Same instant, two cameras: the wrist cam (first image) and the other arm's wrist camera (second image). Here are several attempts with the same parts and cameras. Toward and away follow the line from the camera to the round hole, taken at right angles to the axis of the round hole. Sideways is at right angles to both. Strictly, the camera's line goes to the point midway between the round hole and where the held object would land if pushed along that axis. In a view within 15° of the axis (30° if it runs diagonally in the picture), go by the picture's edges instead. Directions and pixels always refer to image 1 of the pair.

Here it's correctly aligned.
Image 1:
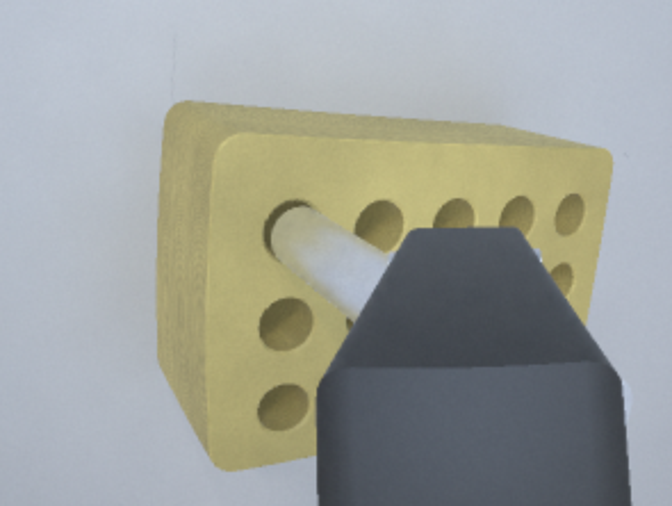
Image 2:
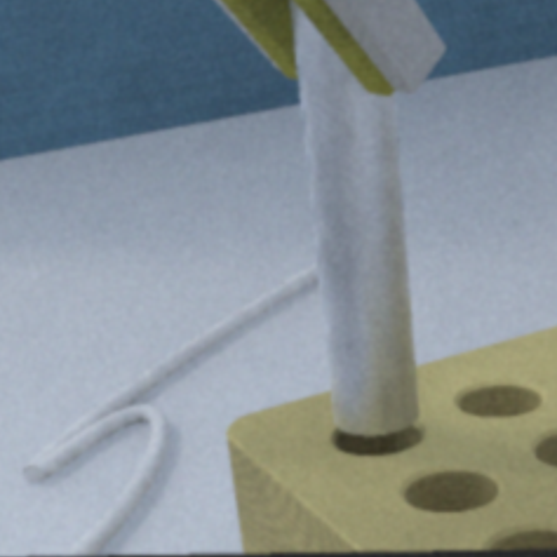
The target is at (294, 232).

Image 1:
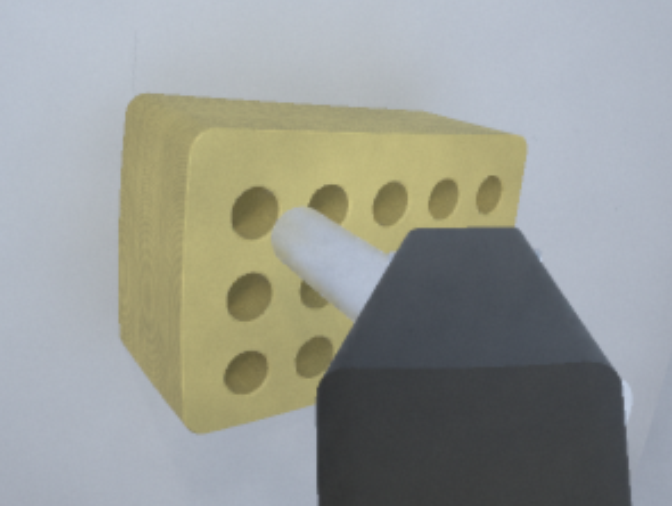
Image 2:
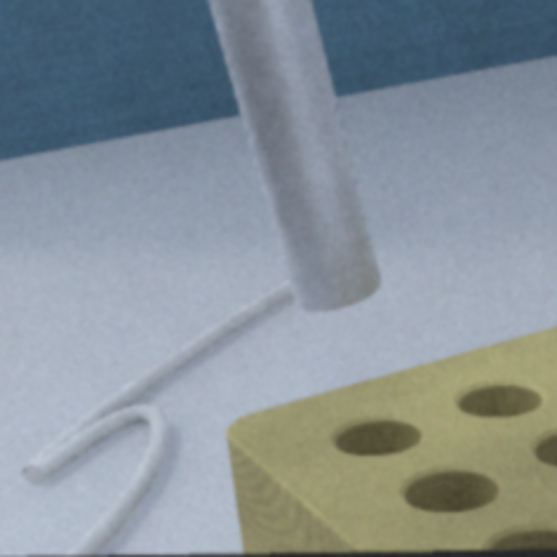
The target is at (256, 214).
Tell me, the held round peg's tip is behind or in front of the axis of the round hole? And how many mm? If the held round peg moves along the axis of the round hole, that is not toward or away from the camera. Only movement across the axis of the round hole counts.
In front, 4.8 mm
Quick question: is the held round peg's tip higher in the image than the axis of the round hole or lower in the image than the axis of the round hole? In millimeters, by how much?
Higher, 1.0 mm
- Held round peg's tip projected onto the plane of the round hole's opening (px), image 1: (246, 204)
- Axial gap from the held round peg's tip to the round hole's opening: 28.0 mm

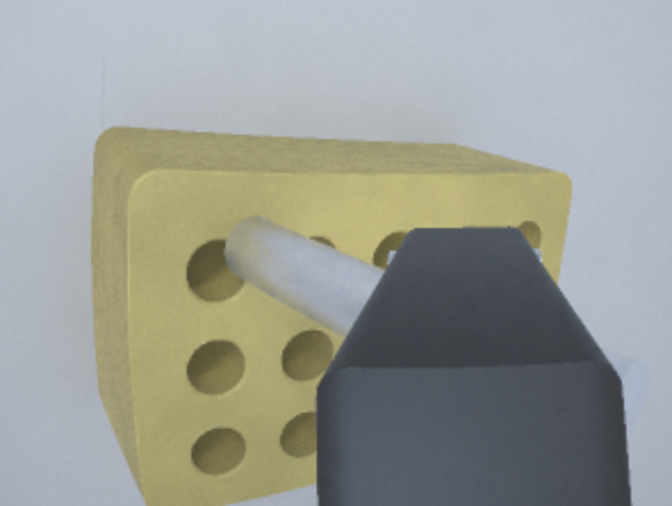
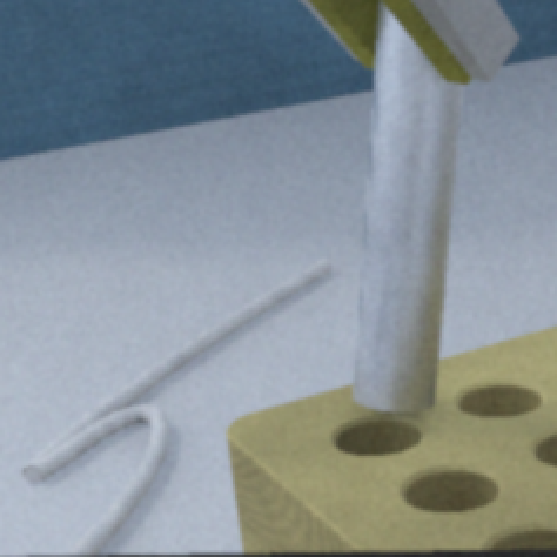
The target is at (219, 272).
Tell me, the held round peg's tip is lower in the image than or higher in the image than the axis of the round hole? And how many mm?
Higher, 5.6 mm
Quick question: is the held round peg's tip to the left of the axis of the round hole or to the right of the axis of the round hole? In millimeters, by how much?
Right, 8.7 mm
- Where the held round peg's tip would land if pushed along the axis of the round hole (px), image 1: (248, 244)
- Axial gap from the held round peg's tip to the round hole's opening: 2.6 mm
